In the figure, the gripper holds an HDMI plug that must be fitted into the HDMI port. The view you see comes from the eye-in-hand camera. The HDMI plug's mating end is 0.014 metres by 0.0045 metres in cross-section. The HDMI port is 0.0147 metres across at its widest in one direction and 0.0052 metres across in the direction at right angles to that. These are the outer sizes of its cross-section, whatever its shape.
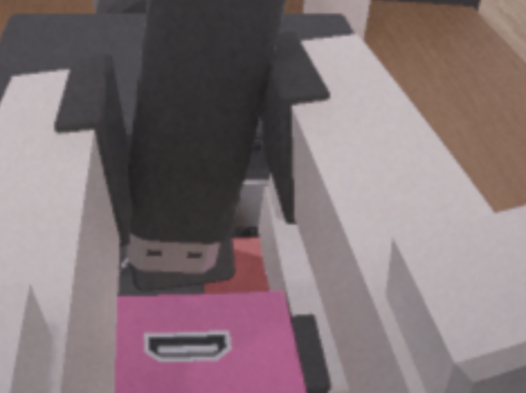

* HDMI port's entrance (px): (187, 346)
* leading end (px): (170, 262)
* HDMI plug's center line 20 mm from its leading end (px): (187, 164)
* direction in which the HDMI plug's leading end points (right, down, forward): [-0.16, 0.88, 0.44]
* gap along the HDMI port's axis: 25.1 mm
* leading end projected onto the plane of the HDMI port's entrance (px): (171, 349)
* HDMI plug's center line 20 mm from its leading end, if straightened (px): (170, 165)
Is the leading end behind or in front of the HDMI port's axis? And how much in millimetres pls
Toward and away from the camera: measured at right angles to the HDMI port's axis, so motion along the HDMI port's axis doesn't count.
0.6 mm in front
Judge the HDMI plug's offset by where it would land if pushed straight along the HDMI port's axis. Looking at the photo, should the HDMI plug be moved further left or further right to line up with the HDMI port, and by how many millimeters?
Further right, 3.0 mm
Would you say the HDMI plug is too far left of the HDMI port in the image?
Yes
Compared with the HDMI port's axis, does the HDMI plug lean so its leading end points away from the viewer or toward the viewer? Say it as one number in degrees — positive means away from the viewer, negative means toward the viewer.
-1.0
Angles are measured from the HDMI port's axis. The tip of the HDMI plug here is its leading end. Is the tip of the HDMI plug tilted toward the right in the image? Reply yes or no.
no
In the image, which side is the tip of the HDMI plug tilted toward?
Left
